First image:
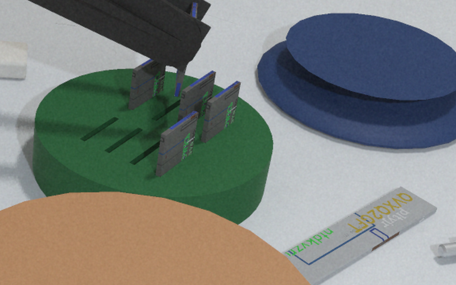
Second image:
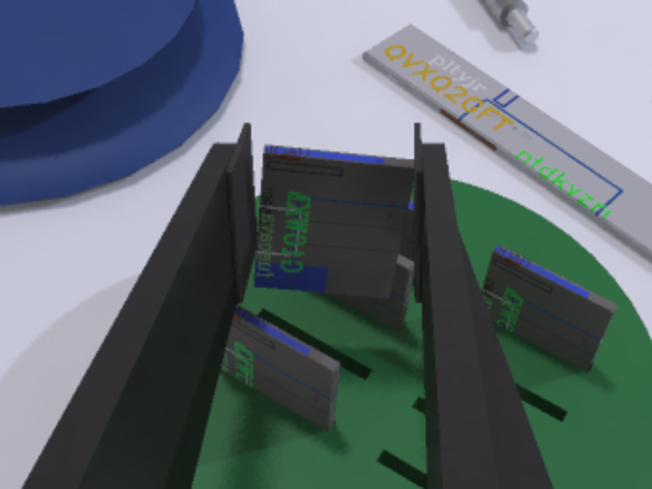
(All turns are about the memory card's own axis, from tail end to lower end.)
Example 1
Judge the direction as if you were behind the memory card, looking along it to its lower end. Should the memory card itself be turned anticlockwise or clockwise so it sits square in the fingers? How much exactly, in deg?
0°

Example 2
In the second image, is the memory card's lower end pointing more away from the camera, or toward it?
away
